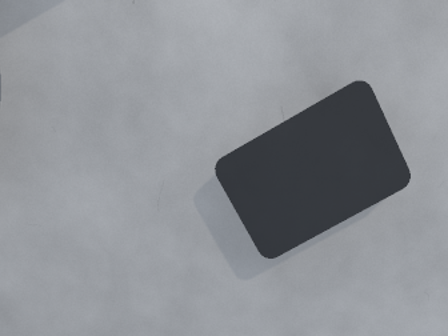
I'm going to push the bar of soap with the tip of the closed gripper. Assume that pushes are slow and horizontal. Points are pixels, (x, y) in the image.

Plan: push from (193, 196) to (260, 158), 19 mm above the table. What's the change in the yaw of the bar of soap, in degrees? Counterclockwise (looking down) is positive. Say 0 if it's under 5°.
-15
